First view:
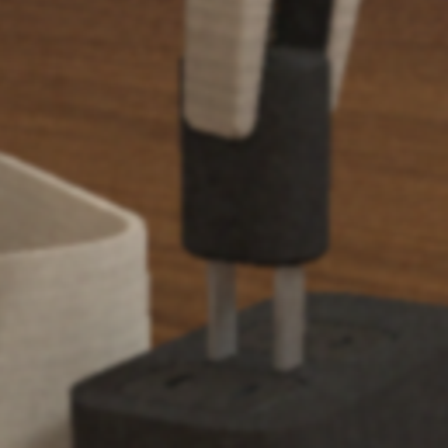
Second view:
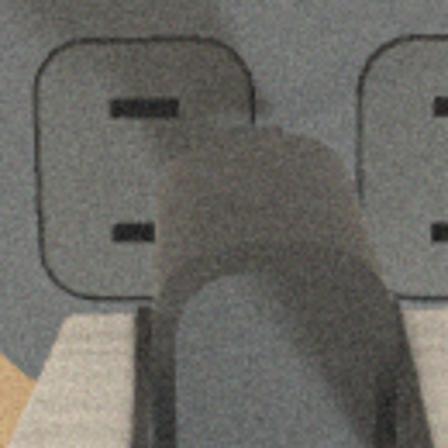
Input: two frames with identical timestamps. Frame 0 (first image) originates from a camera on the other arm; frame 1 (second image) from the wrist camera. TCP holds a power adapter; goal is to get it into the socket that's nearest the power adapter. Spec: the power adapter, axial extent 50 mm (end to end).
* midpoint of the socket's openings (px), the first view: [210, 386]
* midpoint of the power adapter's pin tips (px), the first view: [255, 363]
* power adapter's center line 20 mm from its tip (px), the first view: [255, 242]
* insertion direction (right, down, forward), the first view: [0.00, 0.96, 0.29]
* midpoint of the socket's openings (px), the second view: [145, 171]
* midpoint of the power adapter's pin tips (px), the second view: [248, 195]
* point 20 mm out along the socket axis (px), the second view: [130, 235]
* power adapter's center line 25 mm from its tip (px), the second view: [259, 283]
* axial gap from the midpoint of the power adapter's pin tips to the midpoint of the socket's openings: 1.4 mm
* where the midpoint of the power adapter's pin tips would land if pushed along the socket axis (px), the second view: [248, 191]
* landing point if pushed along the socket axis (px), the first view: [255, 371]

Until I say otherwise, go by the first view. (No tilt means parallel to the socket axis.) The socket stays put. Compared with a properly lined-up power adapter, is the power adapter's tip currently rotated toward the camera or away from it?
The tip is rotated 2° toward the camera.

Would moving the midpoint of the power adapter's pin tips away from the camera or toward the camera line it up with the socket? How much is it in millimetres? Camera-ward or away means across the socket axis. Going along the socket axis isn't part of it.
toward, 7.4 mm

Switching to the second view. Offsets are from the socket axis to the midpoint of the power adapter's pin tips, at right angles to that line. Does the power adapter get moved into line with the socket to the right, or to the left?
left

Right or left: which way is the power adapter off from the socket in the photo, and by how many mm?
Right, 10.3 mm

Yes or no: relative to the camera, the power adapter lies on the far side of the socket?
Yes

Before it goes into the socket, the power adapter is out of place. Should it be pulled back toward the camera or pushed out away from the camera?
Pulled back
